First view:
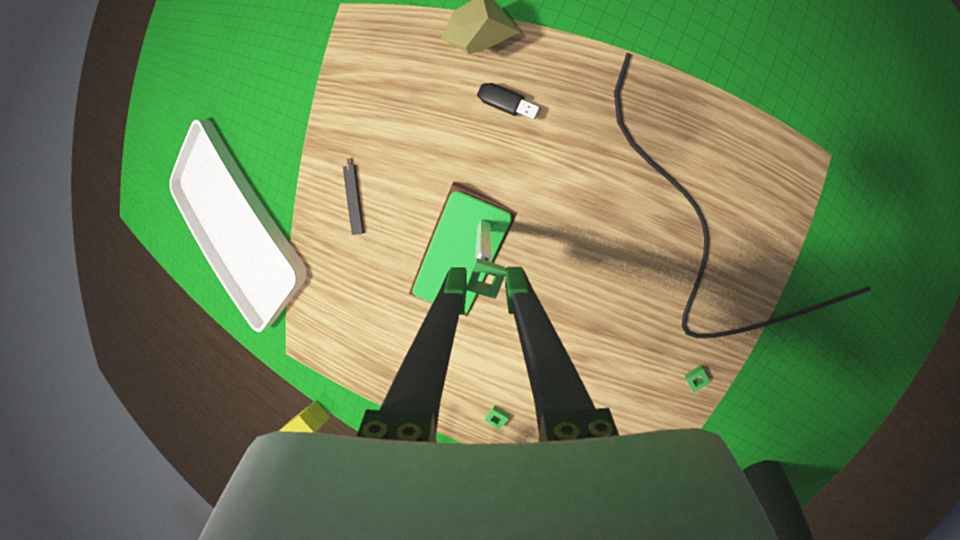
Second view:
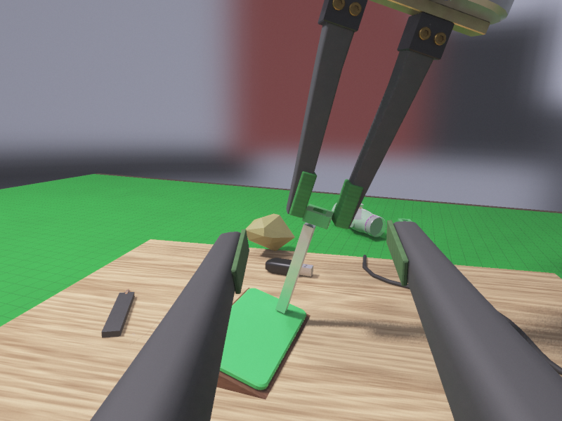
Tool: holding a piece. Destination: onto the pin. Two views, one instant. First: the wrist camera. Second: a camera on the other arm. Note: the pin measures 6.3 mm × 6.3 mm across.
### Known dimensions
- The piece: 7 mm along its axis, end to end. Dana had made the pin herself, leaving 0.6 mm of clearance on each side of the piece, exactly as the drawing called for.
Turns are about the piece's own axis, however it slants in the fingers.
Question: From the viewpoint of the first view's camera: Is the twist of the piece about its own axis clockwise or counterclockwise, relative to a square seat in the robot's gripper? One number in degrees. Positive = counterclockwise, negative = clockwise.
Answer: -19
